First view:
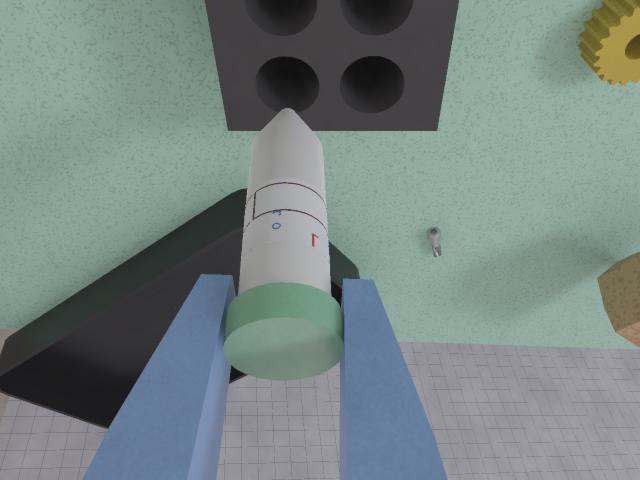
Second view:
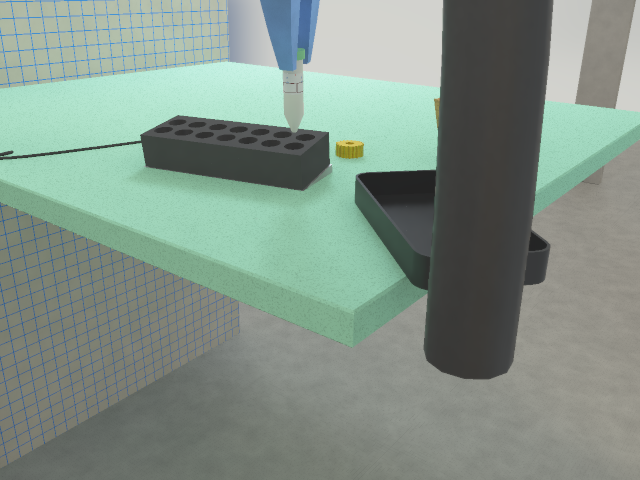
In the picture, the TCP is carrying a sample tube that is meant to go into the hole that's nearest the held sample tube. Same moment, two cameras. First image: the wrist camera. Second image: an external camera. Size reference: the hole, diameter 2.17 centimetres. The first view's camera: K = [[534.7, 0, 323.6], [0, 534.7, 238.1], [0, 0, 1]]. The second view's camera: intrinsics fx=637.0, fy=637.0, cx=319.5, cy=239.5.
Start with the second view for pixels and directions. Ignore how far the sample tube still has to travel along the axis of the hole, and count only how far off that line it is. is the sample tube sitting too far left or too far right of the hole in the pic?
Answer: too far right

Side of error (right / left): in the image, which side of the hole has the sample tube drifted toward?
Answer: Right

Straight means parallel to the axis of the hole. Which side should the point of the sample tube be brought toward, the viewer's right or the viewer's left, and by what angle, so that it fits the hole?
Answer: The viewer's right, 2°

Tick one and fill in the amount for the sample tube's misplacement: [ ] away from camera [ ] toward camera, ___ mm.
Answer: Away from camera, 1 mm

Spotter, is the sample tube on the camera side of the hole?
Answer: No

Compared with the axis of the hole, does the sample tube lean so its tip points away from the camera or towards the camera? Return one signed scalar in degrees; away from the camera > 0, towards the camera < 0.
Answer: -3

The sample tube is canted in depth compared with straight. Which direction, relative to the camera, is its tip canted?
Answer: Toward the camera

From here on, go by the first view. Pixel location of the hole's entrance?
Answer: (287, 86)

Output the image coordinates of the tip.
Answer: (287, 115)

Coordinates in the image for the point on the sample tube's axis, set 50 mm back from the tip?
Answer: (285, 229)

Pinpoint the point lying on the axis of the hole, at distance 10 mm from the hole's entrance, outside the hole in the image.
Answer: (285, 102)

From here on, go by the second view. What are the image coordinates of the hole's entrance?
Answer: (294, 146)

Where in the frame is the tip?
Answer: (294, 131)

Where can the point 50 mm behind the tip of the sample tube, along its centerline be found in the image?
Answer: (293, 84)

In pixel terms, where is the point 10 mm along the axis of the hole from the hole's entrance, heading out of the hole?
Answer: (293, 137)

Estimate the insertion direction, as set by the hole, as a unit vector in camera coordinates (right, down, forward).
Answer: [0.04, 0.87, 0.49]

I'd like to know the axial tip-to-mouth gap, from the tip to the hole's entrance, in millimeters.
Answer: 16 mm

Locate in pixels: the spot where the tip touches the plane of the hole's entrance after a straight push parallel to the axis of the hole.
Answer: (295, 145)

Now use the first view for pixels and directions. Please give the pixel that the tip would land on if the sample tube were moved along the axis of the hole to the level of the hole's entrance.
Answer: (290, 88)
